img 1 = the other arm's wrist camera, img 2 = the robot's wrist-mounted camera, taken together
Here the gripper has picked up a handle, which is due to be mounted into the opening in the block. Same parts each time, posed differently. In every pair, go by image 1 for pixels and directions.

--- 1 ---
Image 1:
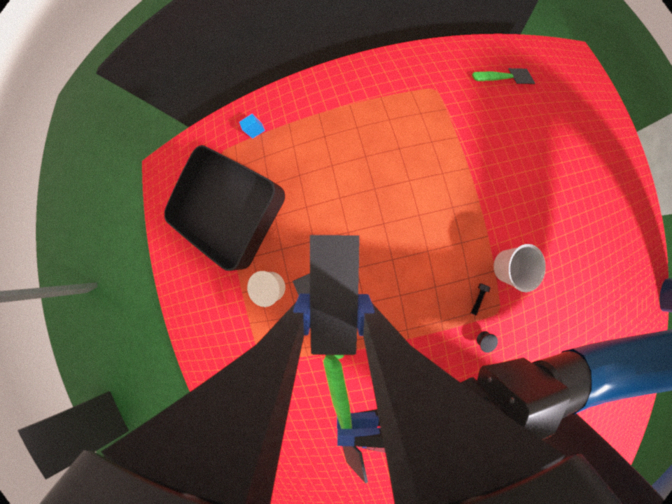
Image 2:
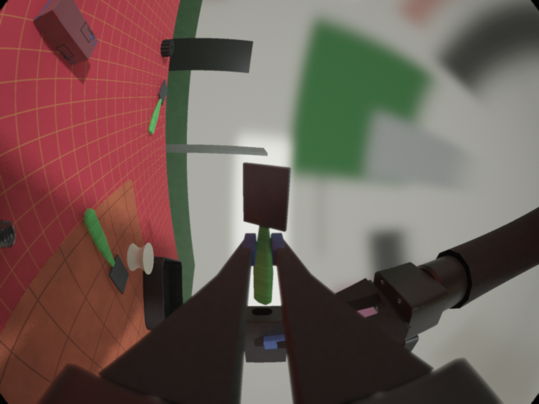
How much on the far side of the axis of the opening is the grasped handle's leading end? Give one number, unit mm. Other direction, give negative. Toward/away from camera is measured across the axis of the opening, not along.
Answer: -0.7
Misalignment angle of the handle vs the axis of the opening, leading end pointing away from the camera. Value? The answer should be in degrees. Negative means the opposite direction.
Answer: +1.7
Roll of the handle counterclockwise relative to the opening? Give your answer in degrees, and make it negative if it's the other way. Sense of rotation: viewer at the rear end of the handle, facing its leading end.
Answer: -26.8
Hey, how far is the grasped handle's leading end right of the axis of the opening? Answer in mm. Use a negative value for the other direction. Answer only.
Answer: +0.5
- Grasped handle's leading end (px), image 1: [330, 356]
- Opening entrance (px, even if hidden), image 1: [330, 339]
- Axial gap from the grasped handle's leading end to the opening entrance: 11.4 mm

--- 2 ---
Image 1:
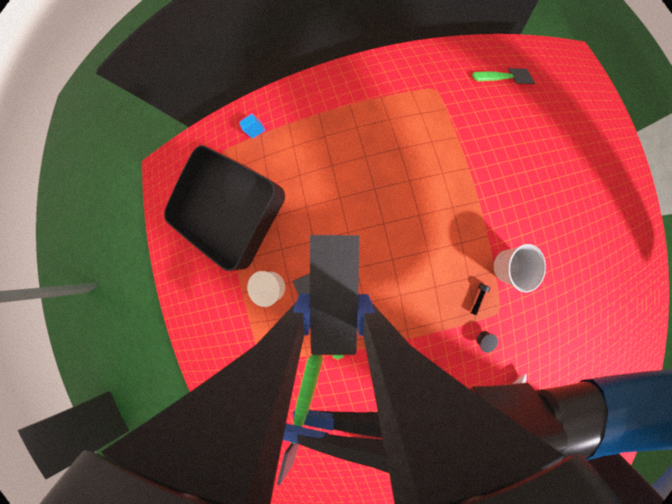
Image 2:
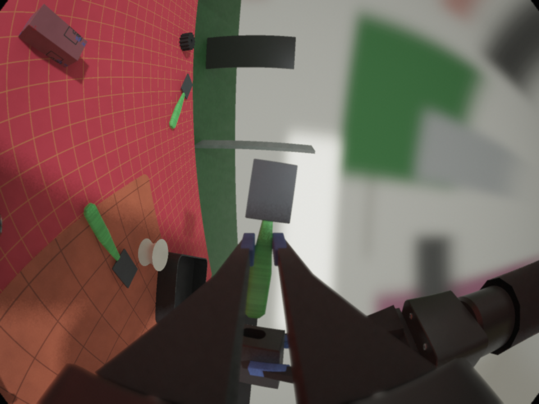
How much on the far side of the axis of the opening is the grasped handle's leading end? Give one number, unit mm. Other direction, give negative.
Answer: +1.9
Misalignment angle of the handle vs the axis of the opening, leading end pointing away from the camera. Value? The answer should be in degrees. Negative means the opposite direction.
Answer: +5.1
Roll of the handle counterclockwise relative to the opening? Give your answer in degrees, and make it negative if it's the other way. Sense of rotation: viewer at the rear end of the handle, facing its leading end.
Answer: +13.9
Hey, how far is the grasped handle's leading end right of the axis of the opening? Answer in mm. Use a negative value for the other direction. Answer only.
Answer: -7.9
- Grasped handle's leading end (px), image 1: [316, 353]
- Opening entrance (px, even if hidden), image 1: [330, 339]
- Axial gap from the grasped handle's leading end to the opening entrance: 10.5 mm

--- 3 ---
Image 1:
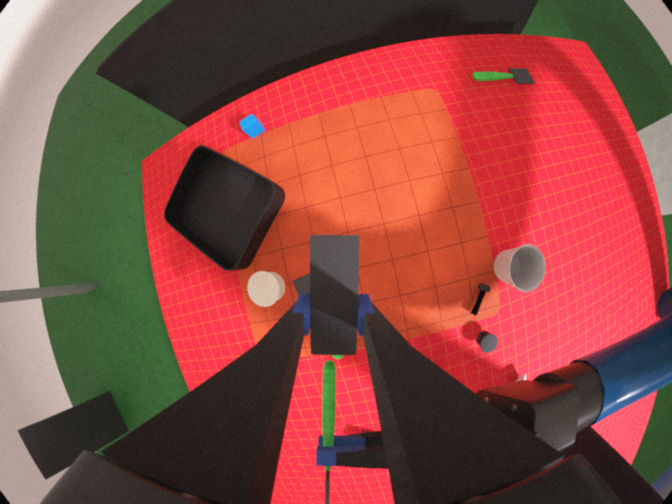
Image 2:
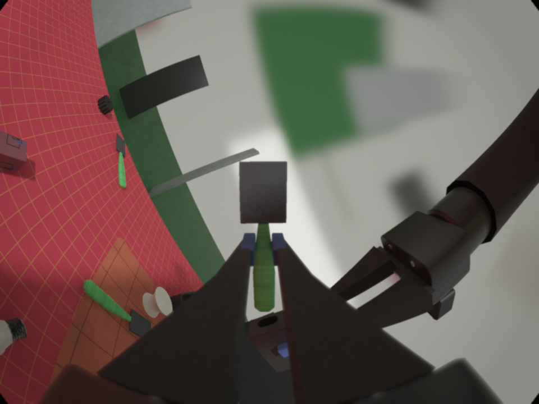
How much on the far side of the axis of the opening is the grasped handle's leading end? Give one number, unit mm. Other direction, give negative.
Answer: -3.0
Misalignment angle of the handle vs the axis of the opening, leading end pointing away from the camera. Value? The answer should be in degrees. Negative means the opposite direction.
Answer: +23.1
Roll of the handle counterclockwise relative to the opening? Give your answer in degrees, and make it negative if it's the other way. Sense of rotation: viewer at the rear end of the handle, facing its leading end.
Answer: 0.0
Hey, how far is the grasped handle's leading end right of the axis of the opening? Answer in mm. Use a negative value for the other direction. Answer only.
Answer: -0.1
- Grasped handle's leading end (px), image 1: [329, 361]
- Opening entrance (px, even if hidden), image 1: [330, 339]
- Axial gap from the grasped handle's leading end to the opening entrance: 13.0 mm

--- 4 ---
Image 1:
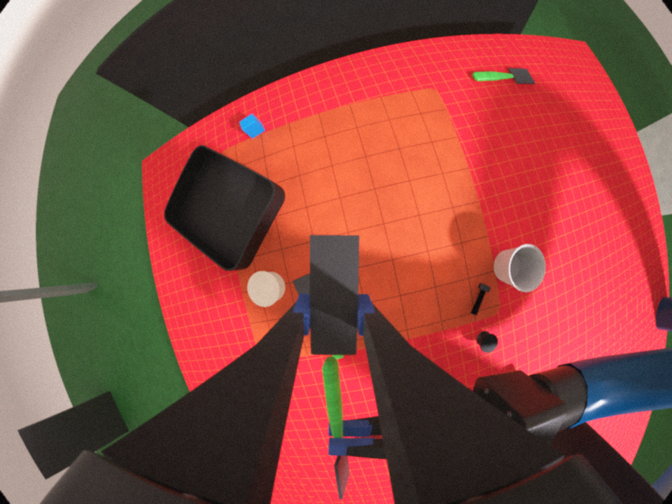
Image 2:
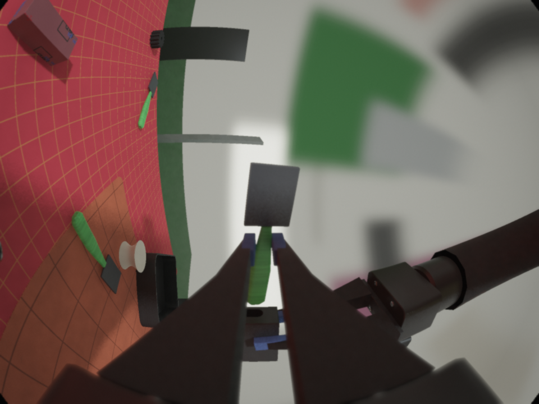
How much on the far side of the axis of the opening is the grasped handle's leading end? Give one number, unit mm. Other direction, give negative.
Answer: -2.6
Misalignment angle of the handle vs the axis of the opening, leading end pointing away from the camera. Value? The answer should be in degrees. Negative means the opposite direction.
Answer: +7.8
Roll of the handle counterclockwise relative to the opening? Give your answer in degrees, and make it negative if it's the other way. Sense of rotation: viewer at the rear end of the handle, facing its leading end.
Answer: +12.1
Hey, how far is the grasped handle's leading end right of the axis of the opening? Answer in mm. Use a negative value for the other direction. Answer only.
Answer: -0.2
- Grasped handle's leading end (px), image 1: [329, 359]
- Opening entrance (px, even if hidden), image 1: [330, 339]
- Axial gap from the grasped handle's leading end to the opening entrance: 11.9 mm

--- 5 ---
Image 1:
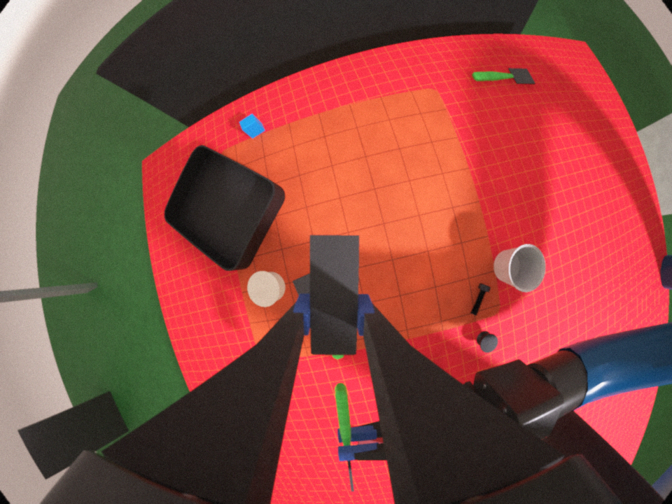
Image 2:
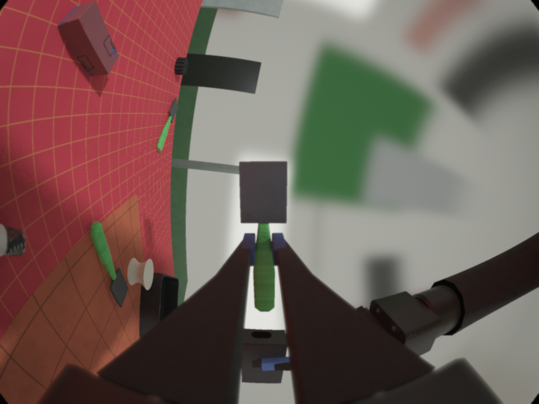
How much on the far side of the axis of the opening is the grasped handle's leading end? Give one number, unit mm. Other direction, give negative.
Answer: -1.0
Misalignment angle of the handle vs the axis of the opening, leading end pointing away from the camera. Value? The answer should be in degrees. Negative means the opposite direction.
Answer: -3.8
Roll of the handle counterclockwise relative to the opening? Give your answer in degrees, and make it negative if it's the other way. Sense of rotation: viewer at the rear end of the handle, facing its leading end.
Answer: -2.3
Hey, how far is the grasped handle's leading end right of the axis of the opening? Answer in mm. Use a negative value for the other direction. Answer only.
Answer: +6.6
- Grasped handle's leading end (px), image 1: [340, 387]
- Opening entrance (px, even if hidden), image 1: [330, 339]
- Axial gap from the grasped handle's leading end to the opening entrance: 33.3 mm

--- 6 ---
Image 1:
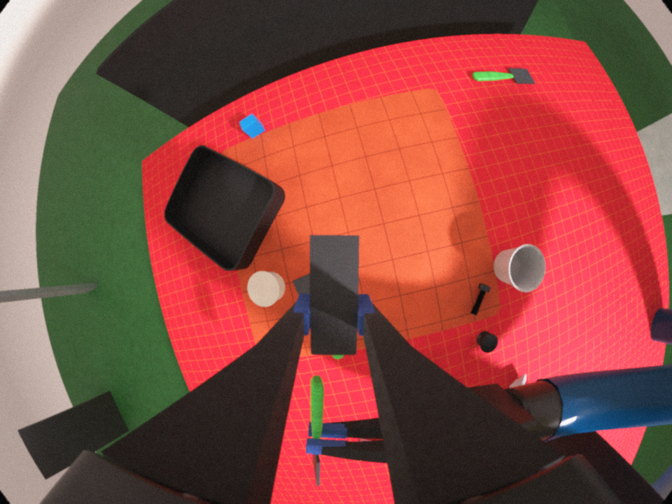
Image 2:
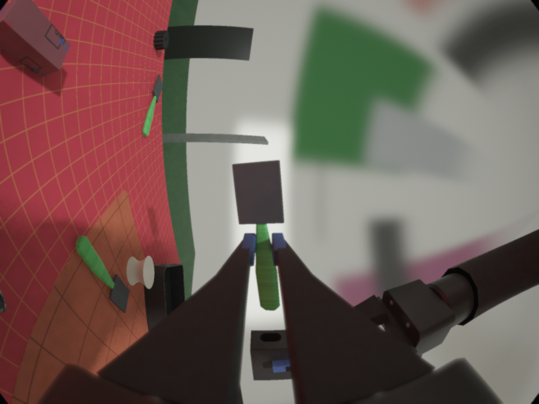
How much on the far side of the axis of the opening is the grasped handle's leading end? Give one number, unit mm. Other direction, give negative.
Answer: +0.4
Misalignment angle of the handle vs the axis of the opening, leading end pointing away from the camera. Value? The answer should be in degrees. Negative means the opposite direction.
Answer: -4.9
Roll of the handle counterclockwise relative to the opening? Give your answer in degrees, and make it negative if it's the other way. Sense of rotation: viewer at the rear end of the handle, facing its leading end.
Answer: -10.2
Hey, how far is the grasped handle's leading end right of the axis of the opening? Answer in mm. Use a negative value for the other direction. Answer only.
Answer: -7.8
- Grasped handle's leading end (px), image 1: [317, 379]
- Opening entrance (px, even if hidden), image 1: [330, 339]
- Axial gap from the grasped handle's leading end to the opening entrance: 28.3 mm
